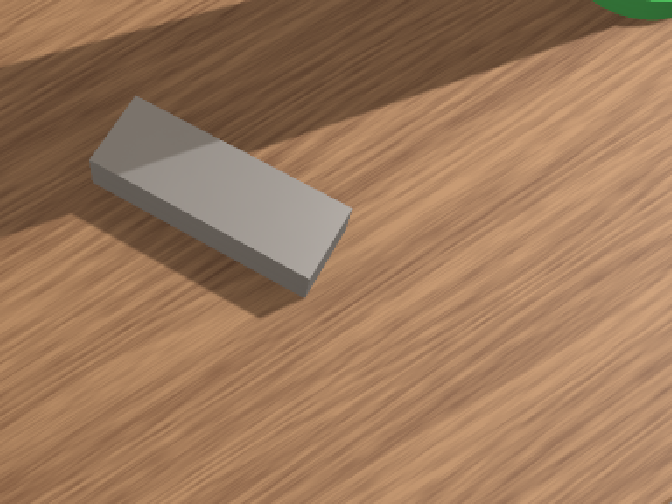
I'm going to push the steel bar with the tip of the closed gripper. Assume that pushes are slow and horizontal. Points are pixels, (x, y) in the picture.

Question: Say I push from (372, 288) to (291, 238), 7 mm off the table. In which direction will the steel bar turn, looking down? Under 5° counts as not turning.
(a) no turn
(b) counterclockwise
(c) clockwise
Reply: a
